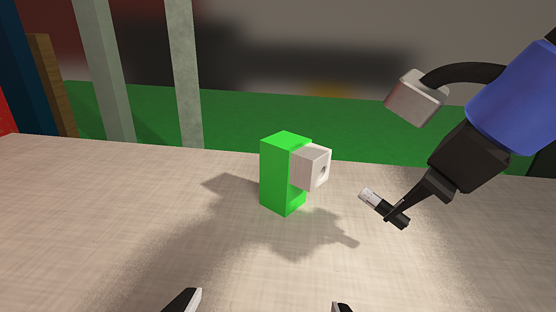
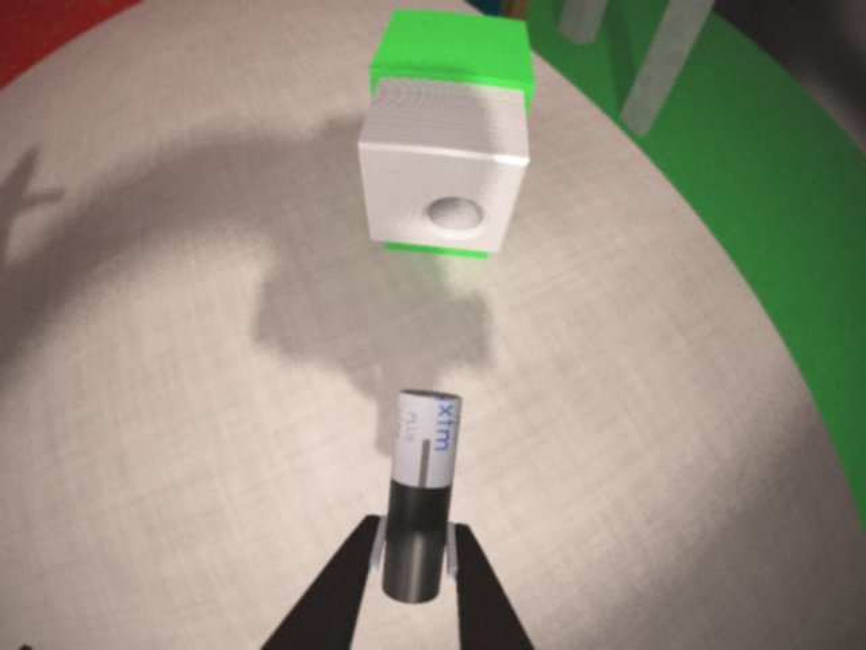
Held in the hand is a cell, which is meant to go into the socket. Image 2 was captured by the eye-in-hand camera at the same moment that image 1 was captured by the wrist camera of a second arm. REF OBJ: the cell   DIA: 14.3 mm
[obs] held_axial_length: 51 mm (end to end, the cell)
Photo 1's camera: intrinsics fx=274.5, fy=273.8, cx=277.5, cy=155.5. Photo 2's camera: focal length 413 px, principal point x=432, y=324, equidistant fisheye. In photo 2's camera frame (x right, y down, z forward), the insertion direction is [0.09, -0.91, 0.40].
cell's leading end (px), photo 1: x=361, y=191
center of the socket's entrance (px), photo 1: x=323, y=173
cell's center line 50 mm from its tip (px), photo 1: x=406, y=224
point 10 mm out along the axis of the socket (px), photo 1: x=331, y=176
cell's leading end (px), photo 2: x=430, y=393
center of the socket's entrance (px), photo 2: x=455, y=219
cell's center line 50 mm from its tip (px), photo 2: x=410, y=589
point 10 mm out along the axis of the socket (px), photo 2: x=452, y=250
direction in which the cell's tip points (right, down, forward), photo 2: [0.10, -0.99, 0.07]
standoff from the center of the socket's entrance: 46.0 mm
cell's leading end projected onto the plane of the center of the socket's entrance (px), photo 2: x=447, y=224
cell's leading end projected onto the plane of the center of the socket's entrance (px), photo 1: x=322, y=175
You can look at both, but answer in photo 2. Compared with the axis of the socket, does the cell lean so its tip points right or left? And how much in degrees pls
0°
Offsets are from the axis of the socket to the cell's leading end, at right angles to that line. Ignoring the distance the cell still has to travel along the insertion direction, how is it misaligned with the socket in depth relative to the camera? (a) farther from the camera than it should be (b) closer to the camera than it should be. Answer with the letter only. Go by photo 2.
a
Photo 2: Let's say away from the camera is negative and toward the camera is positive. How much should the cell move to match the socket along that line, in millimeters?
+2.3 mm
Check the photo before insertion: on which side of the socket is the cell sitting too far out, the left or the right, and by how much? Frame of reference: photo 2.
The left, 2.0 mm
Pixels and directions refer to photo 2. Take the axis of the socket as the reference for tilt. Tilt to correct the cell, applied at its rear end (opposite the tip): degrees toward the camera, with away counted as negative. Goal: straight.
19°
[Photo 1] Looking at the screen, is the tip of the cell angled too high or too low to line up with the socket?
Too high
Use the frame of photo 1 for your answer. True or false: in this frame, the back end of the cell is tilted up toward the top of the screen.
False
